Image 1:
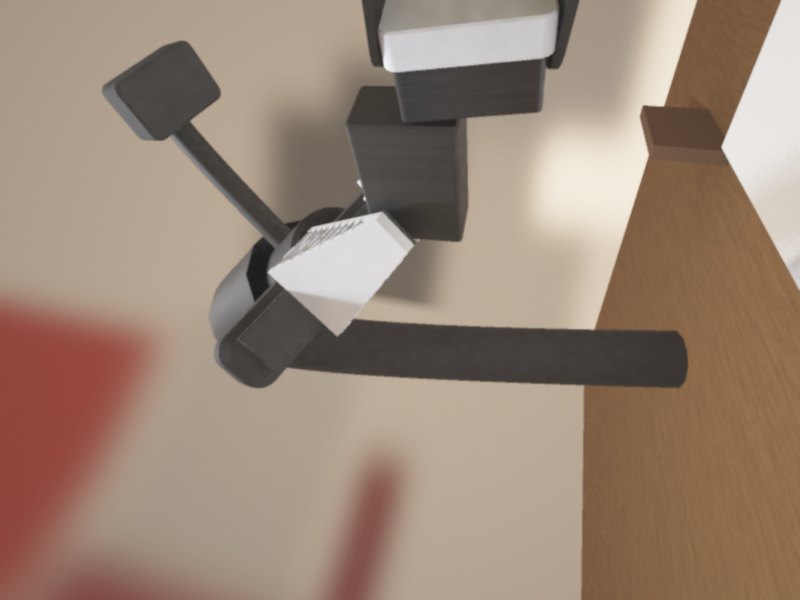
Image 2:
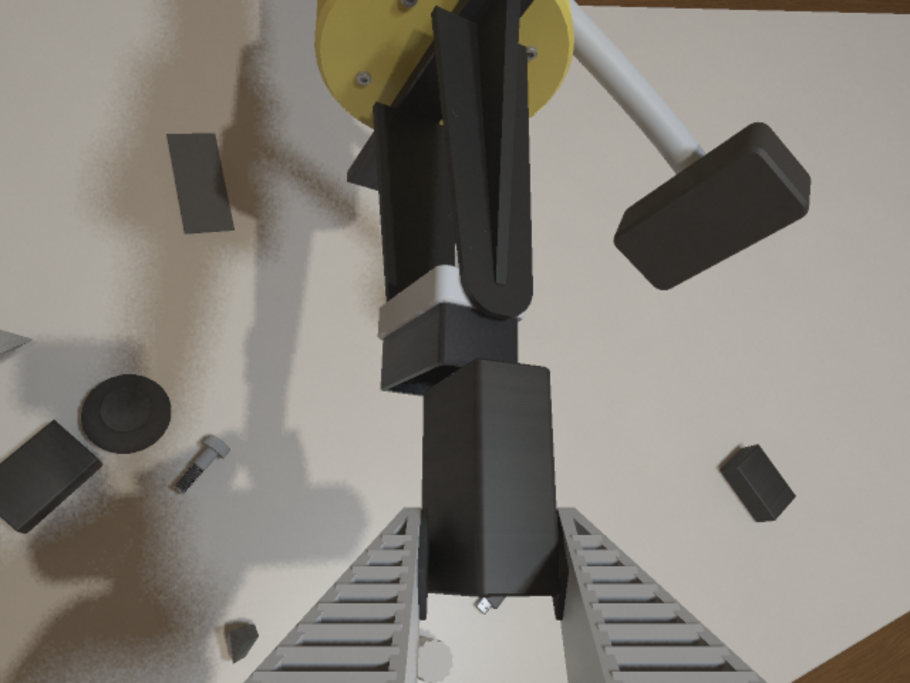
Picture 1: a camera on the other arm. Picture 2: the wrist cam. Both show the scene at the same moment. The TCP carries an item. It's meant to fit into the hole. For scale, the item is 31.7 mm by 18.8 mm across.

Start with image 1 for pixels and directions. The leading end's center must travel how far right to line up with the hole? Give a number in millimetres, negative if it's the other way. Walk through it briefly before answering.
Leading end at (405, 105), hole at (471, 90)
Gap along the axis ≈ 2.8 mm
Pushed straight in, it lands at (403, 96)
Its miss has a component of 67.7 px left
Scale that way ≈ 3.75 px/mm
Offset = 67.7 / 3.75 = 18.1 mm
=> 18.1

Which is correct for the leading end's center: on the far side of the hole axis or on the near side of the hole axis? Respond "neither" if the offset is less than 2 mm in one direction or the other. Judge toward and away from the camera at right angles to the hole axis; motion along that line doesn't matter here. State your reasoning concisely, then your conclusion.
Image 1: leading end at (405, 105), hole at (471, 90)
Image 2: leading end at (482, 379), hole at (445, 383)
Let g be the gap along the axis, d the offset away from image 1's camera, and s the offset to the right in image 1
s ≈ -18.1 mm
In image 1 it looks 1.7 mm out along the axis: 0.83 g - 0.55 d - 0.04 s = 1.7
In image 2 it looks 8.7 mm across the axis (right is positive): -0.8 d - 0.6 s = 8.7
Solving: g = 3.0 mm, d = 2.7 mm
=> Far side

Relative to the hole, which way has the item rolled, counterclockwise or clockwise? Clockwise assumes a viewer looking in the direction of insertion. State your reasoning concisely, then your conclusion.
Across its leading end, its midline runs from (353, 104) to (460, 106)
Matched to the hole, that would run from (352, 107) to (460, 102)
So it's rolled about 6° counterclockwise
=> Counterclockwise

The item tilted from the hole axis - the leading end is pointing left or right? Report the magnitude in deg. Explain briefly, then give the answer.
Leading end at (405, 105)
30 mm back along its center line: (416, 184)
If it were straight, that would be at (420, 184)
The difference has a component of 3.5 px left
At about 3.03 px/mm, that's 3.5 / 3.03 = 1.2 mm
Its back end leans asin(1.2 / 30) = 2° that way, so its leading end points right
=> Right, 2 degrees

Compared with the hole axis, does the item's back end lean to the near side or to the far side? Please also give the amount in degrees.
0 degrees

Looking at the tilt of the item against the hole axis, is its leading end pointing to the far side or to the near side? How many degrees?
0 degrees

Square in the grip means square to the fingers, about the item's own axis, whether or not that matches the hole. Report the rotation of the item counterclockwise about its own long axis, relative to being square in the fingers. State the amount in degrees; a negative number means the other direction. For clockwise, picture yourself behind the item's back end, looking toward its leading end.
-24
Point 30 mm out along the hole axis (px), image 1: (475, 175)
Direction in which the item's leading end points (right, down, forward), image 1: [-0.12, -0.55, -0.83]
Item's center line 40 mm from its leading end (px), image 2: (485, 558)
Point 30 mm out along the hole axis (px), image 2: (442, 501)
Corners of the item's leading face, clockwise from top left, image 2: (424, 391), (477, 357), (548, 367), (487, 398)
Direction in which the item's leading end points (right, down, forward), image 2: [0.00, -0.94, 0.33]
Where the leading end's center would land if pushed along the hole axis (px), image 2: (482, 368)
